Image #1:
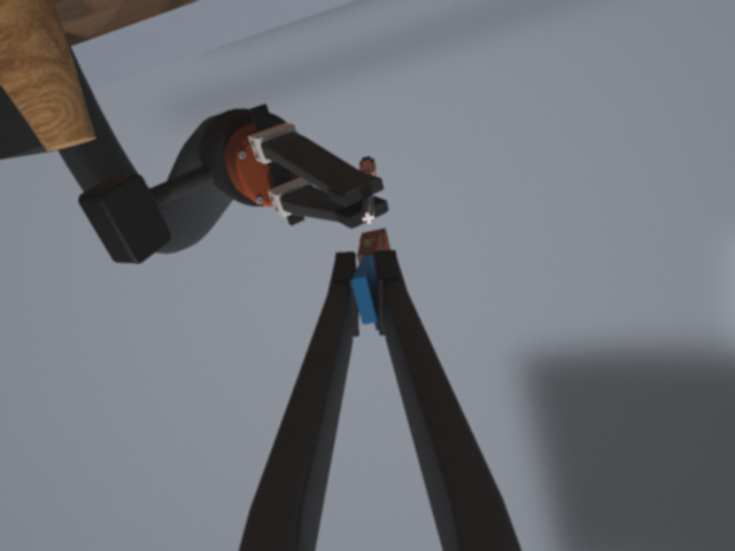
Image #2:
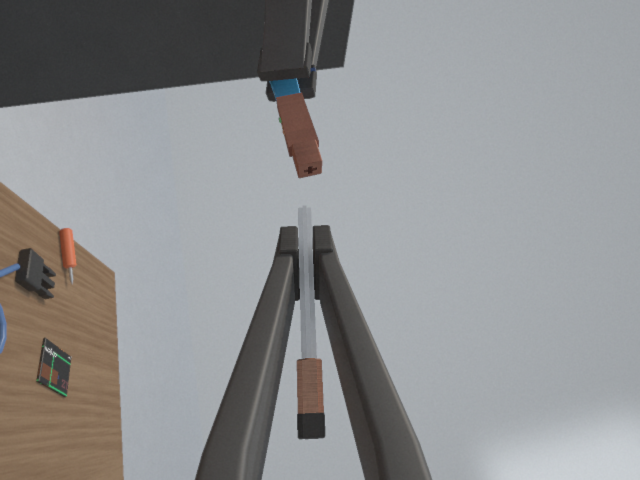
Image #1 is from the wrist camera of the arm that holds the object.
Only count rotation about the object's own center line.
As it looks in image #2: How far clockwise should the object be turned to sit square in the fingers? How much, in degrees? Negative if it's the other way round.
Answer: -11.0

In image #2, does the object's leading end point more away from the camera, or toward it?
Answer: Toward

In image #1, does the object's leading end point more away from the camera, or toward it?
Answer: Away

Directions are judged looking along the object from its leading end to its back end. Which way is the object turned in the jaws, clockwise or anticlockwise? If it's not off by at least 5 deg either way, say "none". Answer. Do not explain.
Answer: Clockwise
